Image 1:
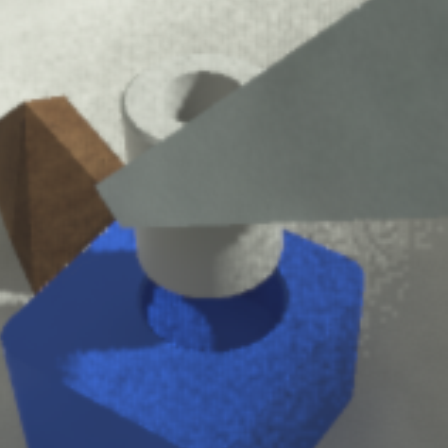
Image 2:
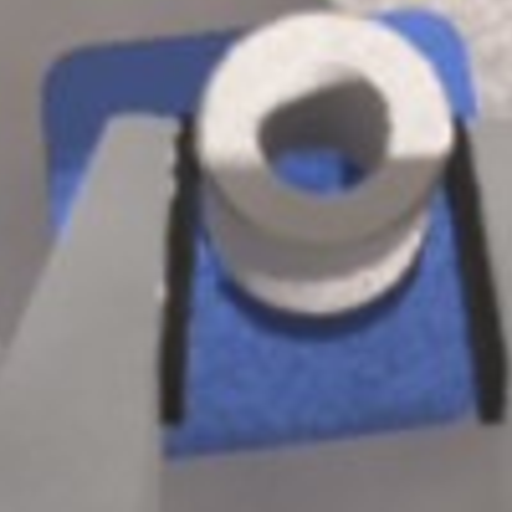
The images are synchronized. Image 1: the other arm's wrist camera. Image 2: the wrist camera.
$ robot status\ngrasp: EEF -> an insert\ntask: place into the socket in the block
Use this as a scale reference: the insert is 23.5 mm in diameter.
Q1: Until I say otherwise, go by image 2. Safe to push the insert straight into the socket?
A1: Yes. It's lined up and straight, so slide it straight in.
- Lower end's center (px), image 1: [209, 246]
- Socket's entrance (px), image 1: [213, 296]
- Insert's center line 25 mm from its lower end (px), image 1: [203, 121]
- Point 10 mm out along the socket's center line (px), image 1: [211, 253]
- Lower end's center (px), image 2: [314, 204]
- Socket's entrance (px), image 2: [311, 232]
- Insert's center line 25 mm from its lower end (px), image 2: [322, 139]
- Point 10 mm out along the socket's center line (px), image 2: [314, 211]
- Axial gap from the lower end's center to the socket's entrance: 11.3 mm
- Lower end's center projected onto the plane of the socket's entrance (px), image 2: [311, 228]
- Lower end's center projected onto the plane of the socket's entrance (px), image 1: [211, 295]
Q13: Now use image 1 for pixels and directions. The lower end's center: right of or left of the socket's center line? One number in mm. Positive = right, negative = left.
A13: -0.3
